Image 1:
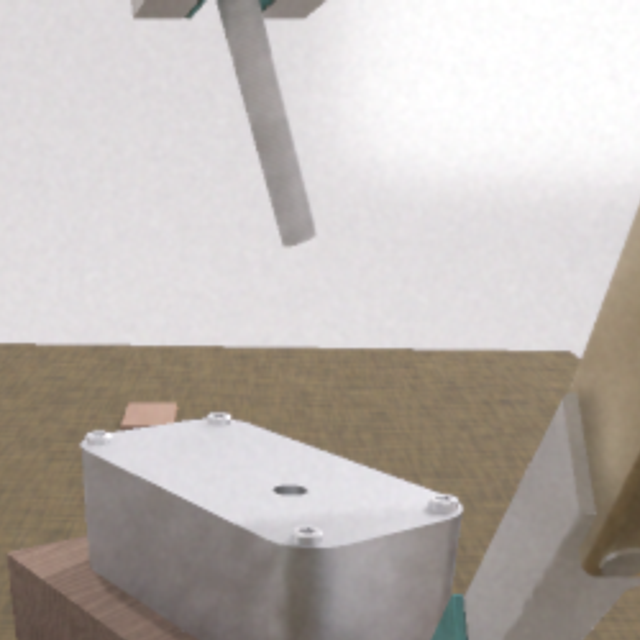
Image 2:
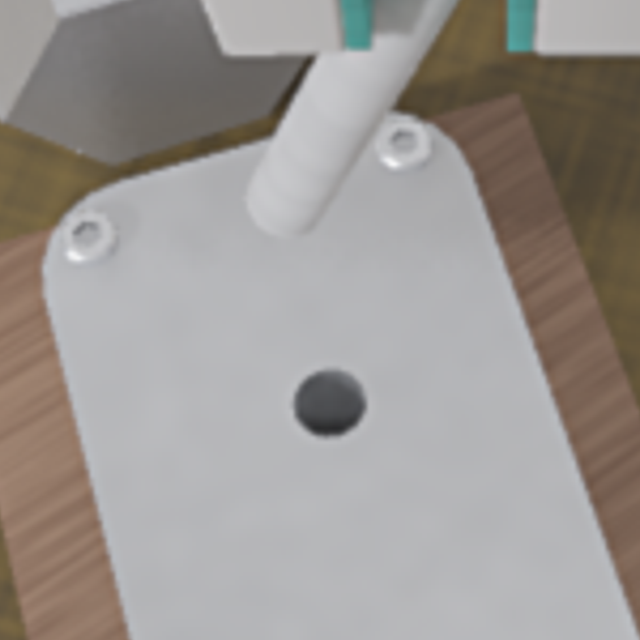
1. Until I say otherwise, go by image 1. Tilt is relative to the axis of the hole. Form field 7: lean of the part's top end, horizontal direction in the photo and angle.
Left, 19°
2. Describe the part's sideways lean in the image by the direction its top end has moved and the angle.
Left, 19°
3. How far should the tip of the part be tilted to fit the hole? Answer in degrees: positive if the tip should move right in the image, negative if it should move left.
-19°
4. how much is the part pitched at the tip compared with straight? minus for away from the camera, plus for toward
-8°
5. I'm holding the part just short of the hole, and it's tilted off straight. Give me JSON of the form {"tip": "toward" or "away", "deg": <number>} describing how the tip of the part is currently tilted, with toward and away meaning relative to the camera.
{"tip": "away", "deg": 8}
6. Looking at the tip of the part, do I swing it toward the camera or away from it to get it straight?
Toward
